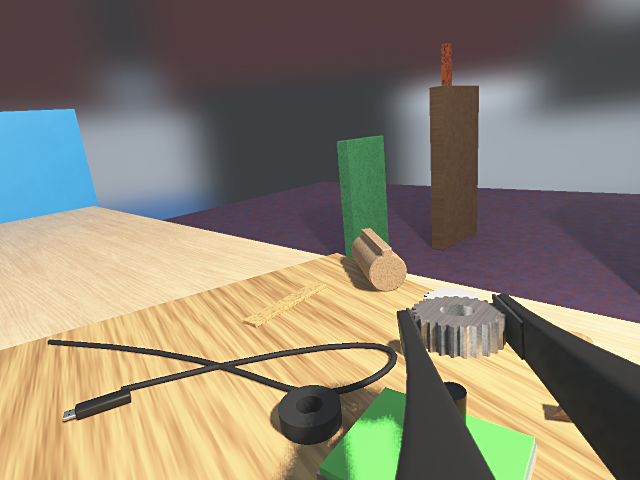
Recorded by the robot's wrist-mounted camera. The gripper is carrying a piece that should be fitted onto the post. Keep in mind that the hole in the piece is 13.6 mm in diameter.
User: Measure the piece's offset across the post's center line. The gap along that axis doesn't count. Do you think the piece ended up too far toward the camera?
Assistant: Yes
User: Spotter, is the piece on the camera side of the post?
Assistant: Yes
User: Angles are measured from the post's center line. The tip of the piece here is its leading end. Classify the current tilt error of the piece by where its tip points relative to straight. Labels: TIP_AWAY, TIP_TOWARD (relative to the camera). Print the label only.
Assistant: TIP_TOWARD
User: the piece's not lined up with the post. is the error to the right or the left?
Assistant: to the right
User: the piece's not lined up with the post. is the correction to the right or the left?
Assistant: to the left
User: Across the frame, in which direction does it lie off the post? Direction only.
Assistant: right
